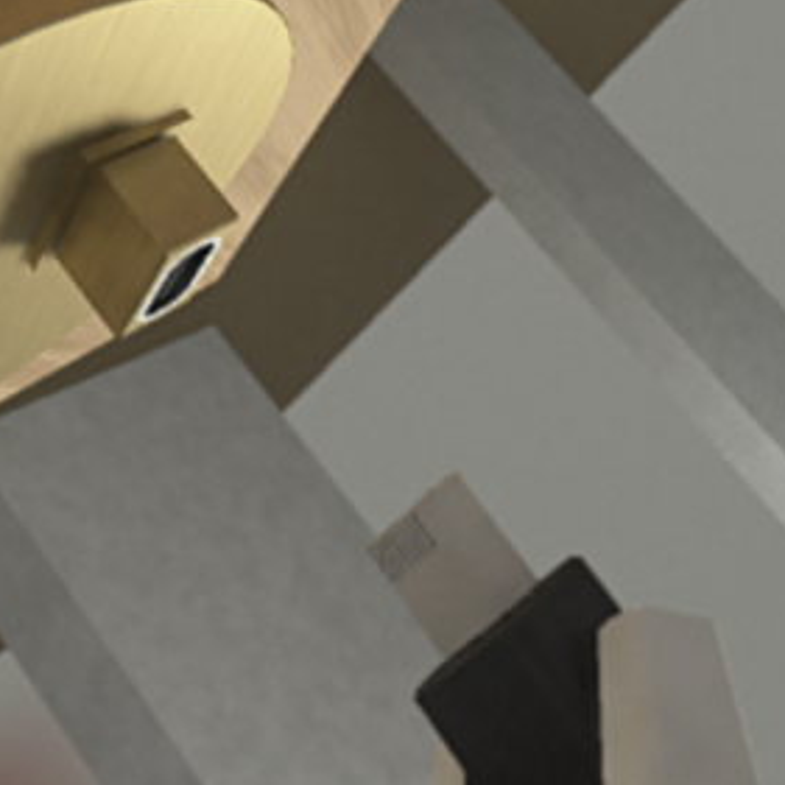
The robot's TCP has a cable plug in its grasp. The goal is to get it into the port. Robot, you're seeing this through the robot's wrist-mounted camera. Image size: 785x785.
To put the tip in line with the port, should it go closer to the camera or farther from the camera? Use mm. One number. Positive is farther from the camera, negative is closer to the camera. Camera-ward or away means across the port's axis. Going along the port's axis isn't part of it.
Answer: 23.1

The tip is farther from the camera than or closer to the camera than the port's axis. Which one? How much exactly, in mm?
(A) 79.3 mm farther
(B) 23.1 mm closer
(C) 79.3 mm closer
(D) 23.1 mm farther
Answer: B

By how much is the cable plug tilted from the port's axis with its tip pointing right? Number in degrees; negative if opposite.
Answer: 3

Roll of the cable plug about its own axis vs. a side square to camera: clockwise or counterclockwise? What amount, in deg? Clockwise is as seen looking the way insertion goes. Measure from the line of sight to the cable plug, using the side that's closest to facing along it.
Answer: clockwise, 35°

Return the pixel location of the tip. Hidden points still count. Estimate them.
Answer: (411, 509)

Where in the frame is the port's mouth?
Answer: (179, 279)

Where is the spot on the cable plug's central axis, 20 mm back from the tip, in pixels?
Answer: (552, 706)

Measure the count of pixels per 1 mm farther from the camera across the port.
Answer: 2.3

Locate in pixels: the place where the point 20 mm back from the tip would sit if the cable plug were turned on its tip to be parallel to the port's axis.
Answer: (559, 697)

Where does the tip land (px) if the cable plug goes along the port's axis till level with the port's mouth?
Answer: (171, 207)

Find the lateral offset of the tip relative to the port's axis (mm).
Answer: 23.4 mm

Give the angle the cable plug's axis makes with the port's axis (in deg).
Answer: 3°
